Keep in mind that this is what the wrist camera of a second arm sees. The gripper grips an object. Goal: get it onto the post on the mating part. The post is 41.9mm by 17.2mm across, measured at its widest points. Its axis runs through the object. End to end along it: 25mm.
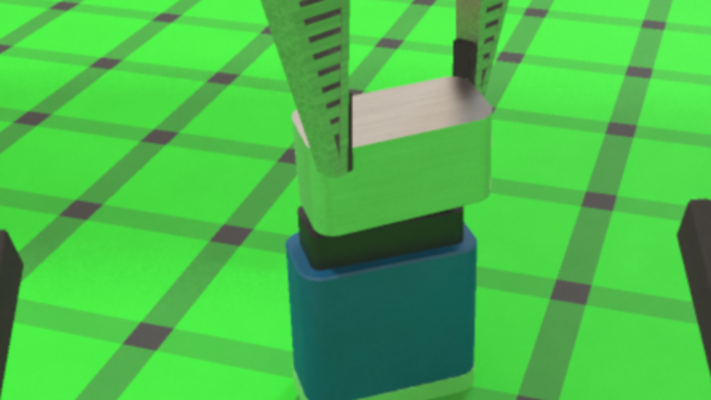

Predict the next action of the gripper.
Tilt the object's top 4.9° away from the camera, pivoting on its lower end. Move the object 0.0038 m left and 0.0009 m away from the camera. Then guide it straight on.
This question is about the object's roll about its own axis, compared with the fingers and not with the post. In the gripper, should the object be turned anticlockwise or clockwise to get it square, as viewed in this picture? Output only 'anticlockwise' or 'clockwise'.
anticlockwise
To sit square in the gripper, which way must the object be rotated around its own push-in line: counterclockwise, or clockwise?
It must be rotated counterclockwise, by 30.9 degrees.
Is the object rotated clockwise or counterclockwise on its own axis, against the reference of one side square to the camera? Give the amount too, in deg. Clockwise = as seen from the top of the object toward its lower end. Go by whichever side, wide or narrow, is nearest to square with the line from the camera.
18.2° counterclockwise
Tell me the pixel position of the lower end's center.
(395, 194)
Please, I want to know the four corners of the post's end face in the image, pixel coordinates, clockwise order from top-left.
(295, 206), (444, 179), (467, 210), (311, 239)
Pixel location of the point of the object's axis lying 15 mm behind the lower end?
(393, 146)
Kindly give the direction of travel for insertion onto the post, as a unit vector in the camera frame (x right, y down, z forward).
[0.01, 0.88, 0.47]
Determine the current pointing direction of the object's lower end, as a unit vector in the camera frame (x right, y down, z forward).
[0.02, 0.84, 0.54]
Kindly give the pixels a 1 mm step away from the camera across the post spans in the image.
2.0
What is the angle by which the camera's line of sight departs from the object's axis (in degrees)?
54.7
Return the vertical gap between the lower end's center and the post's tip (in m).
0.0046
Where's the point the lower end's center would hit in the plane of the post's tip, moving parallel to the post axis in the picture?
(395, 209)
